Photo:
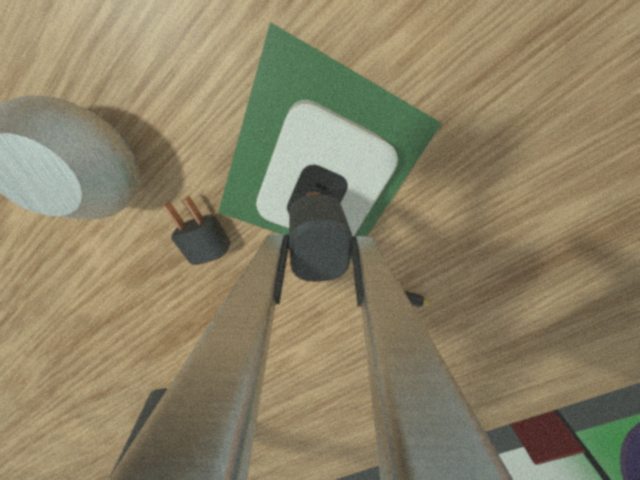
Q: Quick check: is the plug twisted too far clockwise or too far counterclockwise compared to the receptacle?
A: counterclockwise
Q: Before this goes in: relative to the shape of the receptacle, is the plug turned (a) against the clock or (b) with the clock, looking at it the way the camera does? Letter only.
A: a
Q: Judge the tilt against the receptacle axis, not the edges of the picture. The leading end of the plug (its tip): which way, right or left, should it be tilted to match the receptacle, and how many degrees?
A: Right, 2°
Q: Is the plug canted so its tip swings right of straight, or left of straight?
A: Left
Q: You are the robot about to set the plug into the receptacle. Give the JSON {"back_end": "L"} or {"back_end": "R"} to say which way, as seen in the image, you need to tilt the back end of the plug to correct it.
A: {"back_end": "L"}
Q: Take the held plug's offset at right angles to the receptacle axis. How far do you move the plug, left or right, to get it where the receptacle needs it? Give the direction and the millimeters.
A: 2 mm right
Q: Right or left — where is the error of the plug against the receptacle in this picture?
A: Left
